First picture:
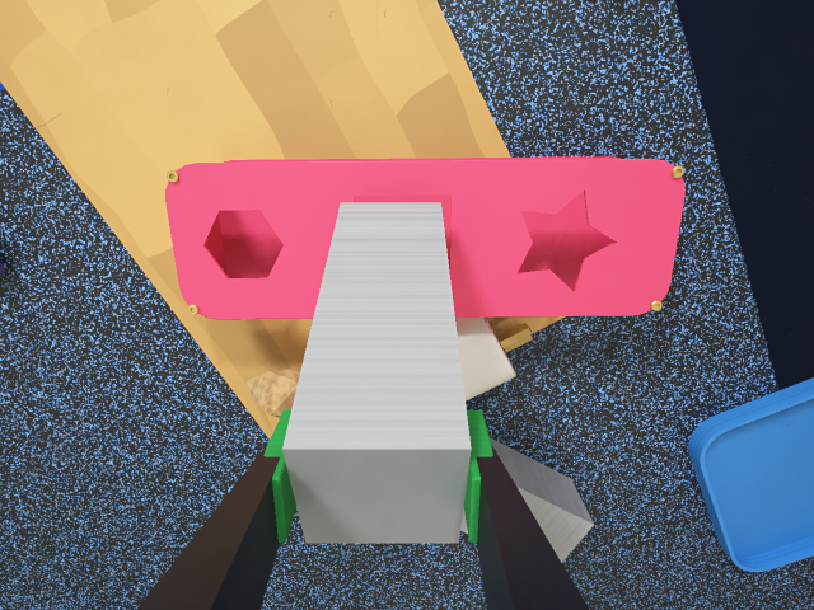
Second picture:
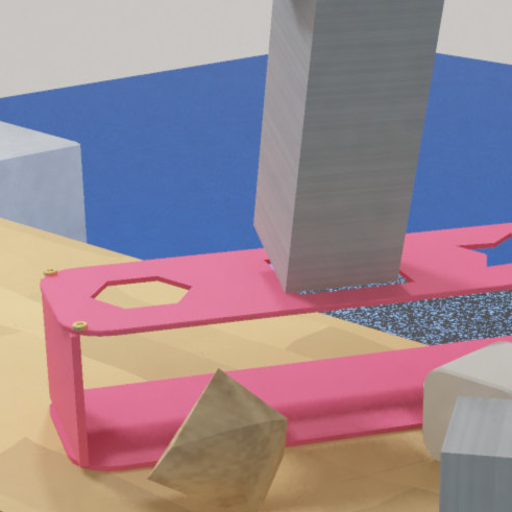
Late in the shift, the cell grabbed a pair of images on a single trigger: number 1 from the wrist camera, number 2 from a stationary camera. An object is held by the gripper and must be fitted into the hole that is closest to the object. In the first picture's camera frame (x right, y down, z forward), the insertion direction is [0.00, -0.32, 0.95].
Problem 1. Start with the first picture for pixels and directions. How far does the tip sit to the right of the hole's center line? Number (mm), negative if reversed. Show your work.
Tip at (391, 246), hole at (402, 244)
Gap along the axis ≈ 7.2 mm
Pushed straight in, it lands at (392, 243)
Its miss has a component of 10.8 px left
Scale that way ≈ 2.22 px/mm
Offset = 10.8 / 2.22 = 4.9 mm
So: -4.9
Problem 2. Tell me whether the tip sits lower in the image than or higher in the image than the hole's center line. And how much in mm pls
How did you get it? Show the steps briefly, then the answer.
Tip at (391, 246), hole at (402, 244)
Gap along the axis ≈ 7.2 mm
Pushed straight in, it lands at (392, 243)
Its miss has a component of 0.7 px toward the top of the picture
Scale that way ≈ 2.2 px/mm
Offset = 0.7 / 2.2 = 0.3 mm
So: higher, 0.3 mm
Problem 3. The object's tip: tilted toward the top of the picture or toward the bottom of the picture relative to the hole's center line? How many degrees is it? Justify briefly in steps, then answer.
Tip at (391, 246)
50 mm back along its center line: (388, 317)
If it were straight, that would be at (387, 274)
The difference has a component of 46.1 px toward the bottom of the picture
At about 2.73 px/mm, that's 46.1 / 2.73 = 16.9 mm
Its rear end leans asin(16.9 / 50) = 20° that way, so its tip points toward the top of the picture
So: up, 20°
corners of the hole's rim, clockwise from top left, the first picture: (353, 195), (451, 194), (449, 289), (357, 290)
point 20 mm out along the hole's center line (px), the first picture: (402, 253)
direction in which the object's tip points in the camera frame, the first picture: [0.00, -0.62, 0.78]
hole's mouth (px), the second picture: (337, 270)
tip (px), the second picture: (324, 252)
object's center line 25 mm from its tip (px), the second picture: (331, 194)
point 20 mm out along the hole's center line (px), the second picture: (337, 216)
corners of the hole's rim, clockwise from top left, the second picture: (263, 259), (372, 248), (415, 281), (299, 294)
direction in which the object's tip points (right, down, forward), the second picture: [-0.09, 0.76, 0.65]
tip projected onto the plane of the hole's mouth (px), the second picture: (324, 271)
